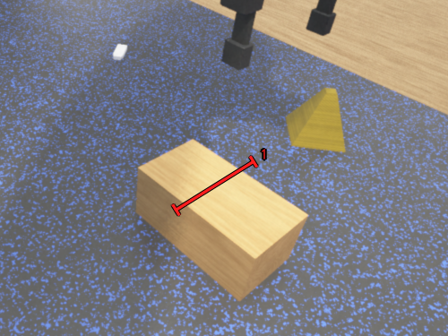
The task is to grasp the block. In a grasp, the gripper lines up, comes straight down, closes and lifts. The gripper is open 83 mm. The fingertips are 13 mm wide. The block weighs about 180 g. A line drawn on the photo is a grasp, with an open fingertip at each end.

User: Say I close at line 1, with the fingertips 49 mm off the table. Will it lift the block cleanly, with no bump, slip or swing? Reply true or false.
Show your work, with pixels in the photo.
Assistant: Open fingertips: (175, 209) and (253, 161)
Way in: clear.
Between the pads: nothing. They close 2 mm short of it.
Answer: false
